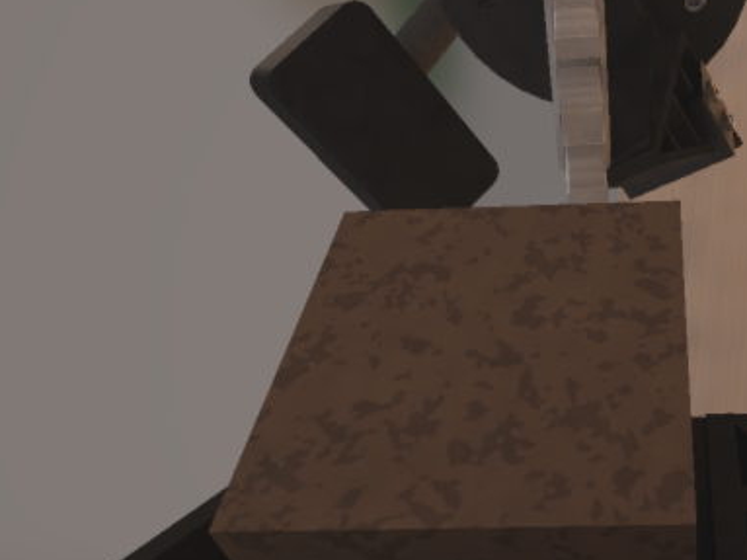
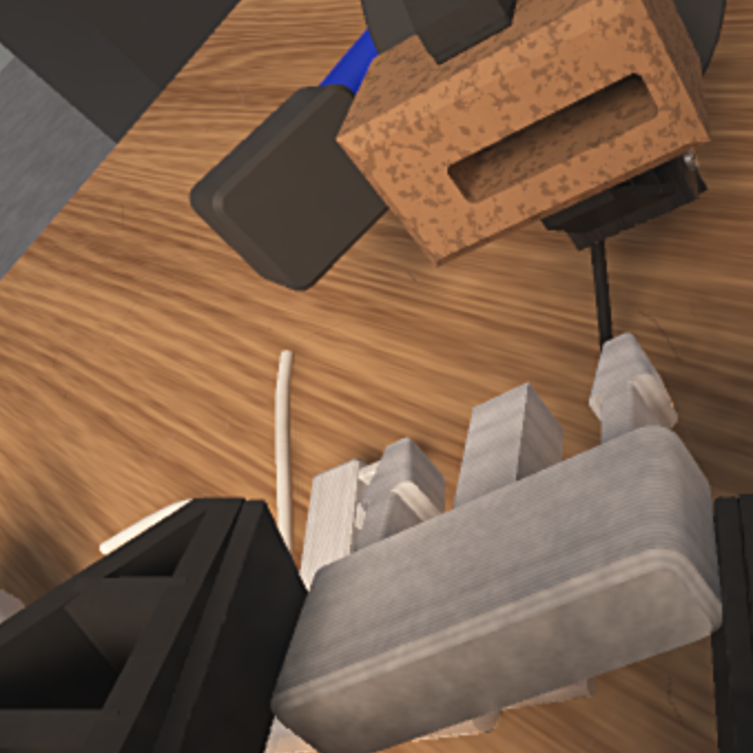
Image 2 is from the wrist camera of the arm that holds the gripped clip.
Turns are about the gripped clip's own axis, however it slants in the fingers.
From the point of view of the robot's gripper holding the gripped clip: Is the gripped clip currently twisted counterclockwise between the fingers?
yes
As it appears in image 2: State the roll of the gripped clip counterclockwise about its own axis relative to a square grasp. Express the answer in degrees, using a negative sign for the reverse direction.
28
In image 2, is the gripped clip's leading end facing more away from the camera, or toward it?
away
